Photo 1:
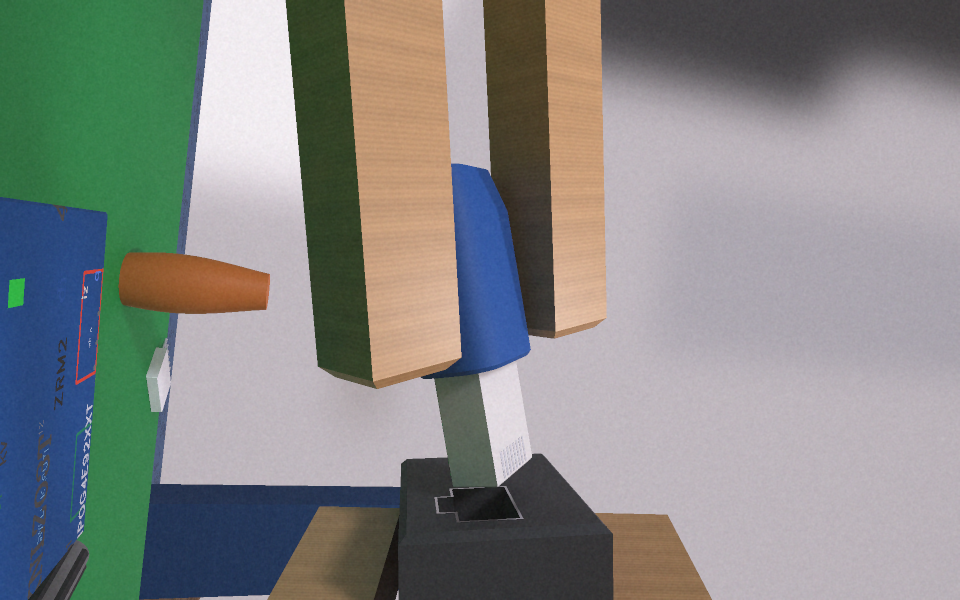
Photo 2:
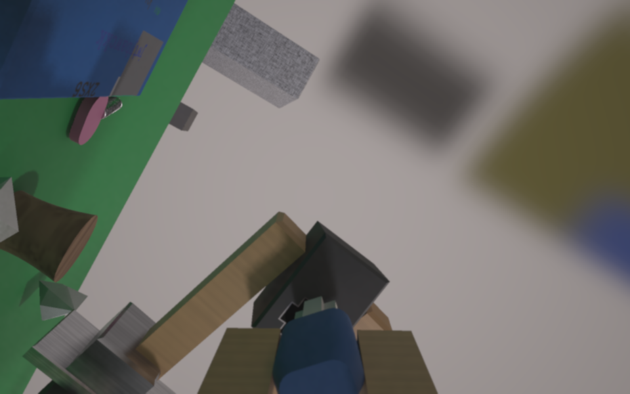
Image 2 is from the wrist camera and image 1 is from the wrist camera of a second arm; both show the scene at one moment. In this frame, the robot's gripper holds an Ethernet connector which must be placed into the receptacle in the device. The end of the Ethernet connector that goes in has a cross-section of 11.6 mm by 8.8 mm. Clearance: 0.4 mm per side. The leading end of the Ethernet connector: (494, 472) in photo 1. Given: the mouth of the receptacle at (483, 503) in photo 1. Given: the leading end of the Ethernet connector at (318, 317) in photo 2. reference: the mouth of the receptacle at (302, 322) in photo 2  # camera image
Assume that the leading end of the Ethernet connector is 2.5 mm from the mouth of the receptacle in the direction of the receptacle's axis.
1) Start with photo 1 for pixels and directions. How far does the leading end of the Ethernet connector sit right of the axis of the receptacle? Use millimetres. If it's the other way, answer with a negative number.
+2
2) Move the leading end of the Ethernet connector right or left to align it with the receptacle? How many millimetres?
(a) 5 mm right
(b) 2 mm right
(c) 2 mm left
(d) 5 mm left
c
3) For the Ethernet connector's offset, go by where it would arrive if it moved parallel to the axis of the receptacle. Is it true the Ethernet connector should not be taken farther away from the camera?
Yes
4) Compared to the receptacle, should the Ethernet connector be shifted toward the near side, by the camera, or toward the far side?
Toward the near side, 5 mm.
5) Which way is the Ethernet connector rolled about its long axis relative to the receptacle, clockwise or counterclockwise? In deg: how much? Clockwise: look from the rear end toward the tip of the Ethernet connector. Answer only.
clockwise, 34.2°
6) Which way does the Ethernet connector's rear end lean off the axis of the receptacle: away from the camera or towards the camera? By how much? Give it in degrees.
towards, 1.2°
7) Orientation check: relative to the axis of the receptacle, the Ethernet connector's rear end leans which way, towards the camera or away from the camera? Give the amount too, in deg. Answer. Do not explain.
towards, 1.2°
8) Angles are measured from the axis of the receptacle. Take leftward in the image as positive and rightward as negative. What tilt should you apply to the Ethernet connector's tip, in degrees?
9.0°
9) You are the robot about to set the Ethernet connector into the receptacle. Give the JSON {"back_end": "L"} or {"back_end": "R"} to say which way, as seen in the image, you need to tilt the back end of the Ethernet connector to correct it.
{"back_end": "R"}
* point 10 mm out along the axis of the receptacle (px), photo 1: (482, 425)
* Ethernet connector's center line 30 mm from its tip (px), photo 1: (457, 257)
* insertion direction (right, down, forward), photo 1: [0.01, 1.00, 0.00]
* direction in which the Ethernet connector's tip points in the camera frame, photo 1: [0.17, 0.99, 0.02]
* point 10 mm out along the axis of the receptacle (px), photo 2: (305, 338)
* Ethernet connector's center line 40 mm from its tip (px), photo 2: (318, 387)
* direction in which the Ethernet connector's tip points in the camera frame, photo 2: [0.01, -0.02, 1.00]
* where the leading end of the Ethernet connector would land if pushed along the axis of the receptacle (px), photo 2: (317, 313)
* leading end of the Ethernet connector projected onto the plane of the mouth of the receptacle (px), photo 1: (494, 490)
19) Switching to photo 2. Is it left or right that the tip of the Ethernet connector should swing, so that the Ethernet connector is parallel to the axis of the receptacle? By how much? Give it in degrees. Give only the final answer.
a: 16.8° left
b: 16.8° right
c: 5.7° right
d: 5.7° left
d
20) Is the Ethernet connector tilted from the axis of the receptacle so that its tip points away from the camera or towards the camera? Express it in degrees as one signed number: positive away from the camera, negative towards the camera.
+7.1
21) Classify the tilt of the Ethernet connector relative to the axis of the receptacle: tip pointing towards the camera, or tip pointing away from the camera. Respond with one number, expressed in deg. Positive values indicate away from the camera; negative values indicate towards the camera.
+7.1
